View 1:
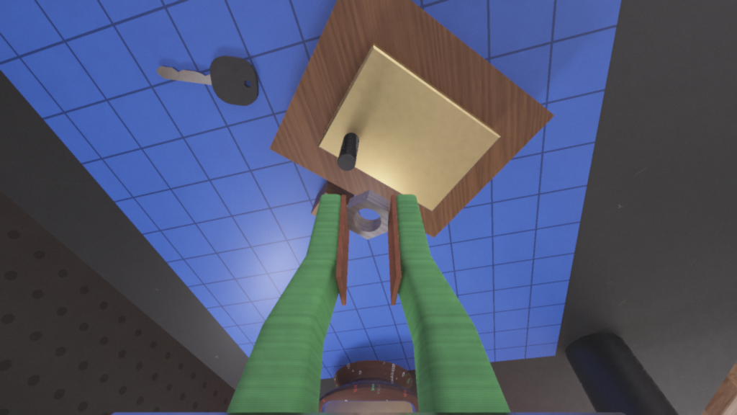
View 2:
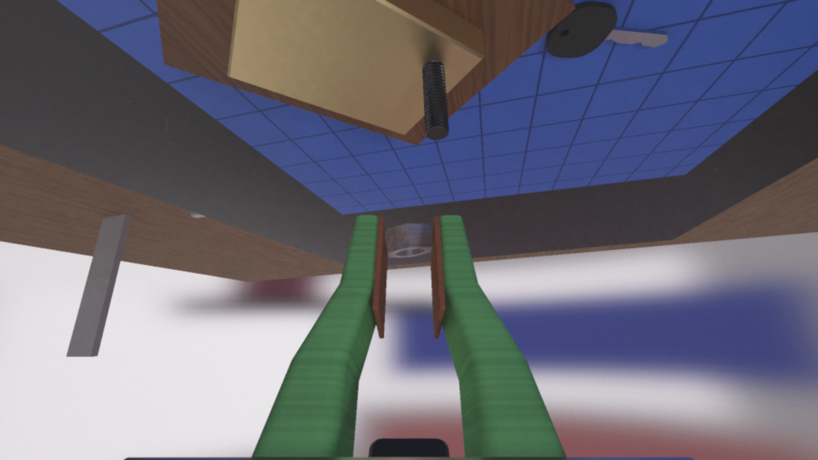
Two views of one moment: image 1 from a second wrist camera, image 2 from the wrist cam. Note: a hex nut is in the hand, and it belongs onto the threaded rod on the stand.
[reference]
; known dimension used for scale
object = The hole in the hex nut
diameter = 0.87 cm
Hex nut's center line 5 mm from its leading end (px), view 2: (409, 246)

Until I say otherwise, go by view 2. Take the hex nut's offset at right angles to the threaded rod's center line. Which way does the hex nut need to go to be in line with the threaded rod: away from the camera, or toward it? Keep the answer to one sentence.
It needs to go away from the camera.

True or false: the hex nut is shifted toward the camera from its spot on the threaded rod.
True

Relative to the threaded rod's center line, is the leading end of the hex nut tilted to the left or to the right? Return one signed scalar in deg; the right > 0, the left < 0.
-6

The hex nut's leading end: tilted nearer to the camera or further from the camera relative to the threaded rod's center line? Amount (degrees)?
Nearer, 2°

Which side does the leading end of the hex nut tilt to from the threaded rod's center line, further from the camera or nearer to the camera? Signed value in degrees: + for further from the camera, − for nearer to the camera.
-2
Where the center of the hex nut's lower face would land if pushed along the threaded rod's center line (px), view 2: (404, 133)
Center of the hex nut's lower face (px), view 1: (370, 208)
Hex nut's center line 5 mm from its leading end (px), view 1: (368, 217)
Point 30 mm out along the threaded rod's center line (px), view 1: (338, 201)

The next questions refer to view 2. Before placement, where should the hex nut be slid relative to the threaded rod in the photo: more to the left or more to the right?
It should be slid more to the right.

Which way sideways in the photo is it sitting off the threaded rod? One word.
left
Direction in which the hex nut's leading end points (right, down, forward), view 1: [0.13, -0.52, 0.84]
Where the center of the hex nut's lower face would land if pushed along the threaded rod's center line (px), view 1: (371, 165)
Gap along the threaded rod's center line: 32.9 mm
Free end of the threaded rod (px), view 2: (437, 134)
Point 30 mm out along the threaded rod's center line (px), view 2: (442, 220)
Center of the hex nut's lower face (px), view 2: (407, 229)
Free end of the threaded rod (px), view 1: (346, 162)

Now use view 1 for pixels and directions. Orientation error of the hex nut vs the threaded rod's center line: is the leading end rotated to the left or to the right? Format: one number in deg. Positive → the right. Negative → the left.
6
